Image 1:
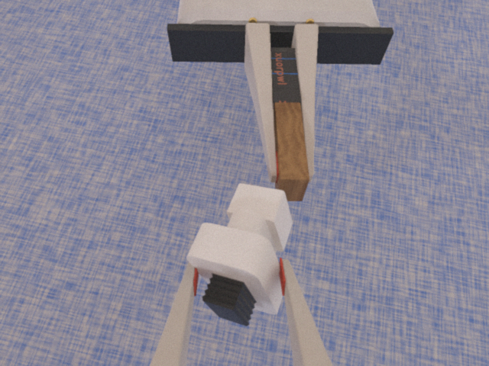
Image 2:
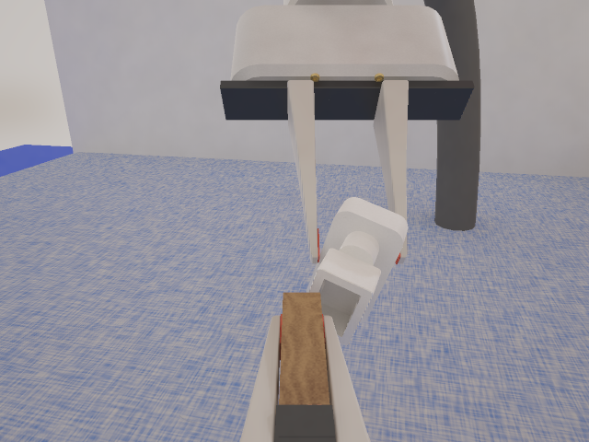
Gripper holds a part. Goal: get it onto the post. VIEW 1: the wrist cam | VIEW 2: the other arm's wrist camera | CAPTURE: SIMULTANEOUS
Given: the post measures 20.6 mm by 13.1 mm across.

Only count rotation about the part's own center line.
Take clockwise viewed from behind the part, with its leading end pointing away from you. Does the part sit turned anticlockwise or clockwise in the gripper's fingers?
Anticlockwise
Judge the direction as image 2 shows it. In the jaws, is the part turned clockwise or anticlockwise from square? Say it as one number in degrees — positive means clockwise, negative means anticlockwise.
+16
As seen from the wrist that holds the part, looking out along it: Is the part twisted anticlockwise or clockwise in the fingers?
Anticlockwise
